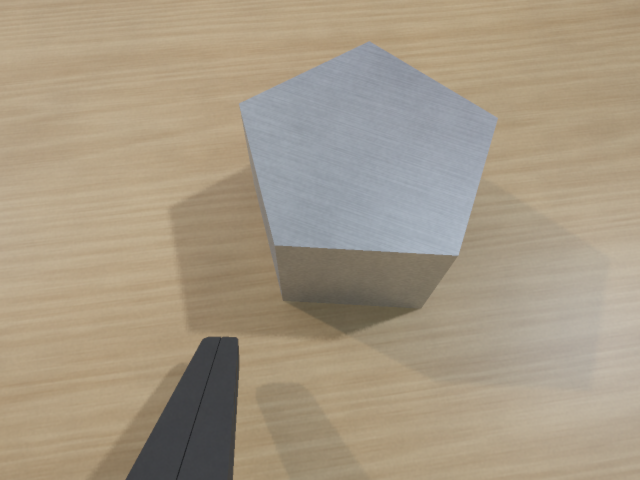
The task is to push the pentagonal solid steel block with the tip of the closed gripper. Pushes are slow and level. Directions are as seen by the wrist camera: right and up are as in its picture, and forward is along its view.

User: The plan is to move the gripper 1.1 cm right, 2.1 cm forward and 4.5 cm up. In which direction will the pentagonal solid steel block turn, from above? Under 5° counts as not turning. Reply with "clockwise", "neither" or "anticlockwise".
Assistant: clockwise

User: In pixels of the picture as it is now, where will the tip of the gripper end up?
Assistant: [282, 156]

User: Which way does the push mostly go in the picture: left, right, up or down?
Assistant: up
